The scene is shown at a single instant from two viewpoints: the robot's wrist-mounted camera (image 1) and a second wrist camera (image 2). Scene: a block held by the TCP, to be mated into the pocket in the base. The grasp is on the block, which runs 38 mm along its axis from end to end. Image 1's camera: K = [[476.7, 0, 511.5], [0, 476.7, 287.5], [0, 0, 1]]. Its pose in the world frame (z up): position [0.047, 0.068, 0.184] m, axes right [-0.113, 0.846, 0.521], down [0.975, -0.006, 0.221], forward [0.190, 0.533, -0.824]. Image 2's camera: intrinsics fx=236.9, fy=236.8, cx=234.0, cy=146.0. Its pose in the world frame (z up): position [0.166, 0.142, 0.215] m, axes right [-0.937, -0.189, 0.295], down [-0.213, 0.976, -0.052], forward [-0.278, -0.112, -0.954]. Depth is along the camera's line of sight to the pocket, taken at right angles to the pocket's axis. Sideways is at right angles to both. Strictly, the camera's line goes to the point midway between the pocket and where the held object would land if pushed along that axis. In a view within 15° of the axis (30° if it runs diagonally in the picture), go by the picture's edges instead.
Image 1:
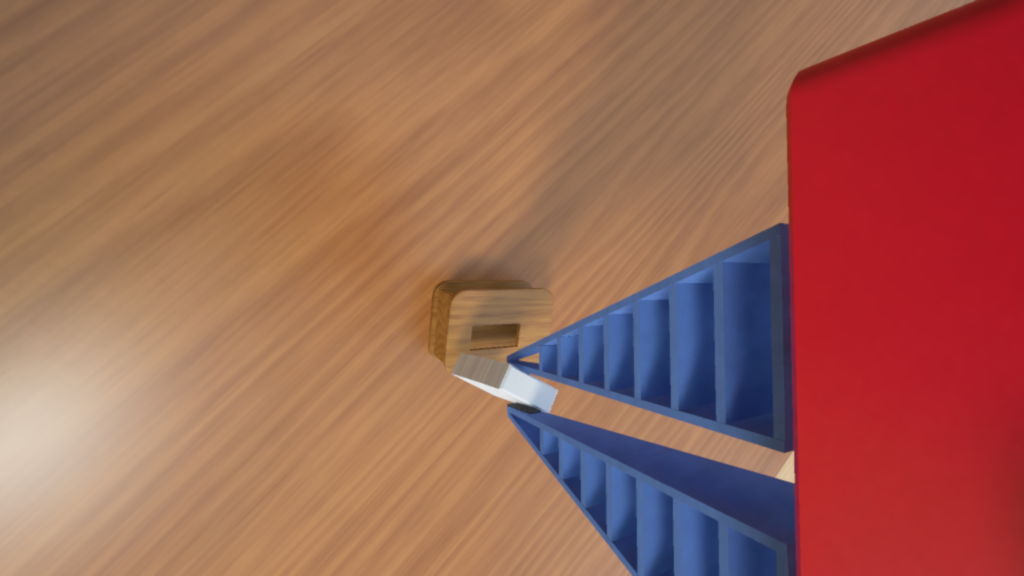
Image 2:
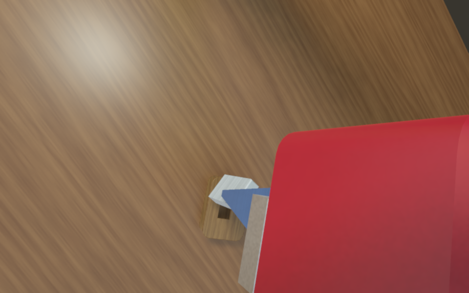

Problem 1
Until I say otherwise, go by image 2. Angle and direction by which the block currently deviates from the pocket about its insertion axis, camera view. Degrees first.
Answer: 29° clockwise
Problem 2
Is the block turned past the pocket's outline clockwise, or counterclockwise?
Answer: clockwise
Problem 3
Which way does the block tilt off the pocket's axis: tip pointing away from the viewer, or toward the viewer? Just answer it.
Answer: toward
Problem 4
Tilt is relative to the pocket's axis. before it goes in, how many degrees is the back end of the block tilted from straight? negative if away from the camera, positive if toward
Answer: -13°
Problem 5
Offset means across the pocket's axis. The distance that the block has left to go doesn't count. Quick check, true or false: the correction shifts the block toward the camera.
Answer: False
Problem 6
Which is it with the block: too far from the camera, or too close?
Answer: Too close to the camera, 15.0 mm.
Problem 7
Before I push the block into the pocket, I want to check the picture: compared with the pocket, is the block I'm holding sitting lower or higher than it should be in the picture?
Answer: higher
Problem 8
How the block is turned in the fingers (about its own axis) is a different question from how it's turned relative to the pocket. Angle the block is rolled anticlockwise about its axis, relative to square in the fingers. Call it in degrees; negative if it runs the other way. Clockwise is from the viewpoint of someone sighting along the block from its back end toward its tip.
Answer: -29
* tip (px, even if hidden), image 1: (477, 374)
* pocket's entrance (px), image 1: (495, 336)
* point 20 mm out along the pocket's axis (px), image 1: (521, 352)
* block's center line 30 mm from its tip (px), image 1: (517, 386)
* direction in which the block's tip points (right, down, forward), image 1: [-0.52, 0.02, 0.86]
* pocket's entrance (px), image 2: (226, 204)
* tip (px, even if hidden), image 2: (220, 188)
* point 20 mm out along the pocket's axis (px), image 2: (232, 209)
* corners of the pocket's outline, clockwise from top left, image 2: (222, 190), (234, 192), (229, 219), (217, 218)
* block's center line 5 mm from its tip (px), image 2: (222, 189)
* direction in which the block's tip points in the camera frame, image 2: [-0.52, 0.02, 0.86]
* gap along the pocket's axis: 11.0 mm
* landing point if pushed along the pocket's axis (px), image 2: (216, 186)
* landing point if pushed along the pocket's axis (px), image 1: (464, 364)
